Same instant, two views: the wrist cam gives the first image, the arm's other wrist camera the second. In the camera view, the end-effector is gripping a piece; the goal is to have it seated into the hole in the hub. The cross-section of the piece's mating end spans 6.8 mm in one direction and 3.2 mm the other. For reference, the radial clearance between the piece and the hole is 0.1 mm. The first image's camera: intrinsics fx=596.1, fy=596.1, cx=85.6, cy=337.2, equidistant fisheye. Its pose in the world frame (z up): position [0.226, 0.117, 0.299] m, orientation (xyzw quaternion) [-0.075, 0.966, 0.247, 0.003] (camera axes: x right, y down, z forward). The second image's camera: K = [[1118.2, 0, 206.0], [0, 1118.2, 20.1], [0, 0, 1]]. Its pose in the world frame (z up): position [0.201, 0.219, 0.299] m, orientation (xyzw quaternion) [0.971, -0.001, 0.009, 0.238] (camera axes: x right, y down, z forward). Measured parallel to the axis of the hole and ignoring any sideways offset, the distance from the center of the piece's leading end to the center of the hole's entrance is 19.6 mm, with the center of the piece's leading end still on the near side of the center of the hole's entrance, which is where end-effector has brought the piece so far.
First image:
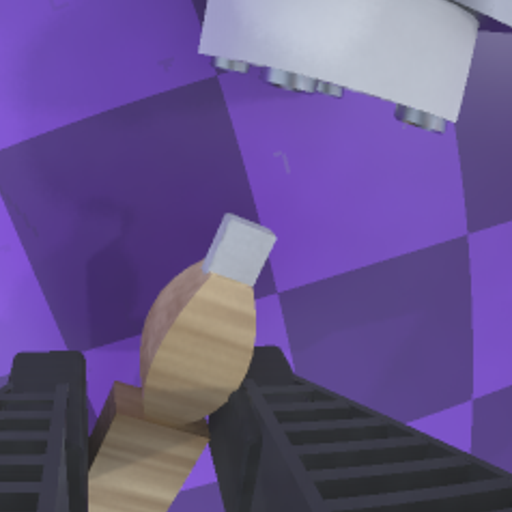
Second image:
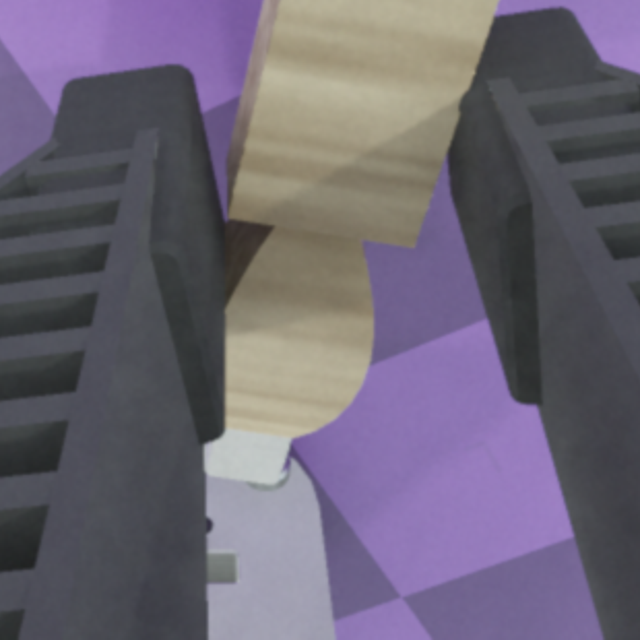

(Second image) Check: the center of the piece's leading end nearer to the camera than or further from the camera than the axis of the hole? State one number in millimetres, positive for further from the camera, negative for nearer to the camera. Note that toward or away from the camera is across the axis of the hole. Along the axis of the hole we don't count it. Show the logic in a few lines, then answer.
The second image: tip at (241, 466), hole at (204, 566)
The first image: tip at (251, 224), hole at (300, 76)
Let g be the gap along the axis, d the offset away from the second image's camera, and s the offset to the right in the second image
s ≈ 3.4 mm
In the second image it looks 8.2 mm out along the axis: 0.59 g + 0.8 d - 0.02 s = 8.2
In the first image it looks 19.6 mm out along the axis: 1.0 g + 0.01 d = 19.6
Solving: g = 19.6 mm, d = -4.2 mm
Answer: -4.2
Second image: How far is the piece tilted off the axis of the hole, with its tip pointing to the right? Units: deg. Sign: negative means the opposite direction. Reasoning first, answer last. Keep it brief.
Tip at (241, 466)
30 mm back along its center line: (317, 201)
If it were straight, that would be at (247, 198)
The difference has a component of 70.3 px to the right
At about 12.7 px/mm, that's 70.3 / 12.7 = 5.5 mm
Its rear end leans asin(5.5 / 30) = 11° that way, so its tip points to the left
Answer: -11
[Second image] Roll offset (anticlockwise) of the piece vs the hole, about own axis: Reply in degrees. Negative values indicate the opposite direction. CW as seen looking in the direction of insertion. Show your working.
Across its tip, its midline runs from (204, 461) to (277, 471)
Matched to the hole, that would run from (204, 462) to (277, 470)
So it's rolled about 2° clockwise
Answer: -2
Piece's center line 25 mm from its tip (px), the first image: (175, 382)
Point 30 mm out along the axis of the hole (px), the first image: (248, 288)
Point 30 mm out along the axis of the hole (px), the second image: (204, 346)
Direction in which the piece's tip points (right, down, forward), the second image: [-0.19, 0.88, 0.45]
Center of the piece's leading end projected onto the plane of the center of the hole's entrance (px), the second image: (237, 605)
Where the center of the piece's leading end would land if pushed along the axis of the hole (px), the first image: (286, 72)
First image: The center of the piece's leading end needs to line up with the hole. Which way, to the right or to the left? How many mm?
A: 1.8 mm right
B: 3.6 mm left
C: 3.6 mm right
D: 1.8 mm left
A
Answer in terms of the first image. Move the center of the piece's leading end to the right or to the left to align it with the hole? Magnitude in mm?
1.8 mm right
